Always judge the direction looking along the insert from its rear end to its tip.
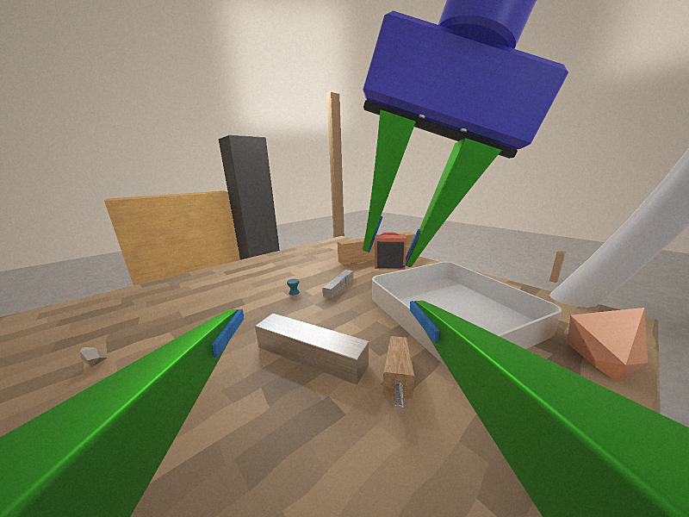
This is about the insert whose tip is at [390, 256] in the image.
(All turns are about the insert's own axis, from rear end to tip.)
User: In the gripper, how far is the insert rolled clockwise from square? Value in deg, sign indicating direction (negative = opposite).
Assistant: 19
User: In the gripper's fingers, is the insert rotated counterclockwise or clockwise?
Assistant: clockwise
